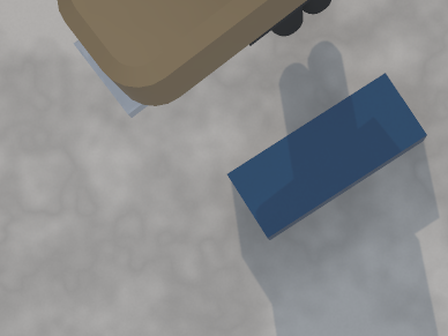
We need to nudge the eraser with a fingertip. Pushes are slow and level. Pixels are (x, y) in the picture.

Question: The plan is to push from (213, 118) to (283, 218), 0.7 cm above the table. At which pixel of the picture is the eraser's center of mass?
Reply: (327, 157)

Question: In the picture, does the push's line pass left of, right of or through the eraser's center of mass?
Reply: Left of it

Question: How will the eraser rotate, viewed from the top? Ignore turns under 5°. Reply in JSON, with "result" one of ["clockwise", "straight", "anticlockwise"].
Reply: {"result": "anticlockwise"}
